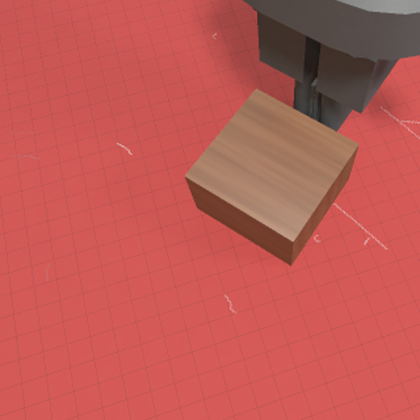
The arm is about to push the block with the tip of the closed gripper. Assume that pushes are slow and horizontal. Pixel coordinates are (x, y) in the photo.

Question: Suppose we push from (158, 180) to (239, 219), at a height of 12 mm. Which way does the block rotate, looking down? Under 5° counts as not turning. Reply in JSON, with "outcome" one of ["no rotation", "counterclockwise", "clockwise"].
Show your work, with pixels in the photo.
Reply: In the photo, it goes mostly right.
The center of mass is at (273, 177).
The push's line passes below the center of mass.
Pushing right, below the center of mass, turns it counterclockwise.
Answer: {"outcome": "counterclockwise"}
